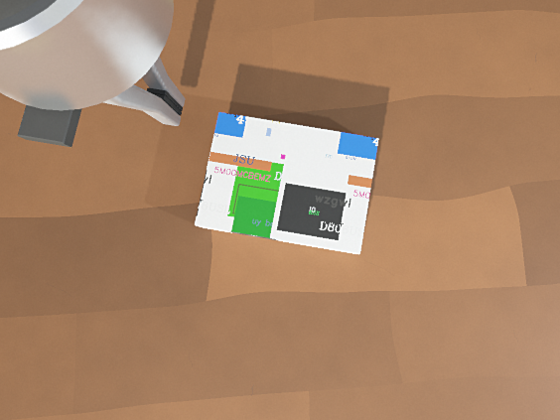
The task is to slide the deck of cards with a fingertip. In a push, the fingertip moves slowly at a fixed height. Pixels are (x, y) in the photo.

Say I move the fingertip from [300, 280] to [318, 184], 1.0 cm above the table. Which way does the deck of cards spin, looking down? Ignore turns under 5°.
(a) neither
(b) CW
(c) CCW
c
